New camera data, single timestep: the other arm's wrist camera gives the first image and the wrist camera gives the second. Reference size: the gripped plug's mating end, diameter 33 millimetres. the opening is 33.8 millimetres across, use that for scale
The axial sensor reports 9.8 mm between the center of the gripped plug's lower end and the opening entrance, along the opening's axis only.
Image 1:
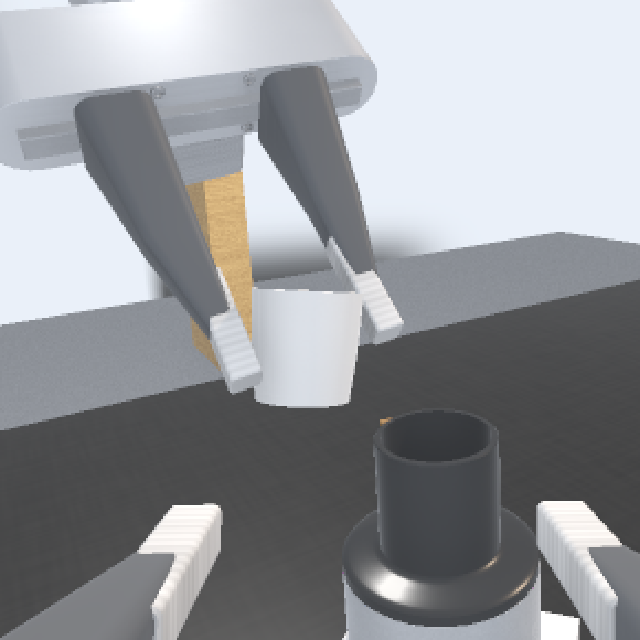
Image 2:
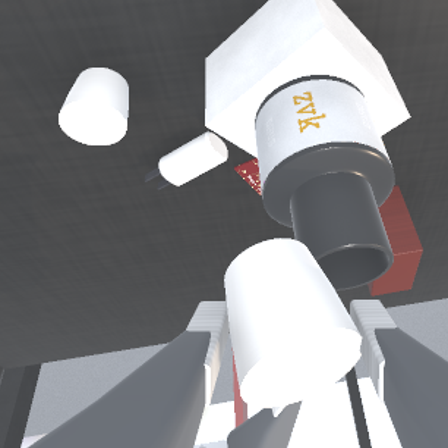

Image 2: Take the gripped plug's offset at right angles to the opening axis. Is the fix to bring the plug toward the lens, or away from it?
Away from the lens, 30.7 mm.
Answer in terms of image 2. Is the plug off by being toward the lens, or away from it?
Toward the lens, 30.7 mm.
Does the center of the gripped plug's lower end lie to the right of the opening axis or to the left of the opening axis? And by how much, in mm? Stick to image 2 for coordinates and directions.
Left, 28.0 mm
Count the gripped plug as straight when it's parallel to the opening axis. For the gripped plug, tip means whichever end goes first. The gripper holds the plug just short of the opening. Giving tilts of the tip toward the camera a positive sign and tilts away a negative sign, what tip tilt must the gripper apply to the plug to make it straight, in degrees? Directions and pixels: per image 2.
+9°
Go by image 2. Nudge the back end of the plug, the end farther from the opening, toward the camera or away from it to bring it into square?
Away from it
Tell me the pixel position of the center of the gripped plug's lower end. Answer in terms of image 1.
(302, 399)
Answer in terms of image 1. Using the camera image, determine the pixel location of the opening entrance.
(435, 434)
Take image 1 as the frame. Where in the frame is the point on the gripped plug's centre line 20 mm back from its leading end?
(305, 334)
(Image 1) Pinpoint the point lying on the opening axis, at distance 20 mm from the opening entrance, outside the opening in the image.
(433, 371)
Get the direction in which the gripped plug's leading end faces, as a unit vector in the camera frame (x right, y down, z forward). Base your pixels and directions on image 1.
[-0.05, 1.00, -0.05]
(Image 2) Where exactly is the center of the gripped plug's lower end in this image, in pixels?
(268, 270)
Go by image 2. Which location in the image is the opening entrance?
(347, 269)
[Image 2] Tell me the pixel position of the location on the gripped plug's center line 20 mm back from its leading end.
(288, 324)
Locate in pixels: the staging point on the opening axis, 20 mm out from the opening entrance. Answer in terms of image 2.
(360, 319)
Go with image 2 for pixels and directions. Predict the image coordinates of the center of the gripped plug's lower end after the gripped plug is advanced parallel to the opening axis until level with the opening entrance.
(265, 244)
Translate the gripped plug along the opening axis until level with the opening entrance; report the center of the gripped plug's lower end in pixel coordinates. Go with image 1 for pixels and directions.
(304, 428)
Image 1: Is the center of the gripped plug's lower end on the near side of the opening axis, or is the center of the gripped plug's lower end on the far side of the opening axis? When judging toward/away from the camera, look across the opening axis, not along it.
Far side
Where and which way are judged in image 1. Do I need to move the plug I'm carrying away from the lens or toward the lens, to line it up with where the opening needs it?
I need to move it toward the lens.
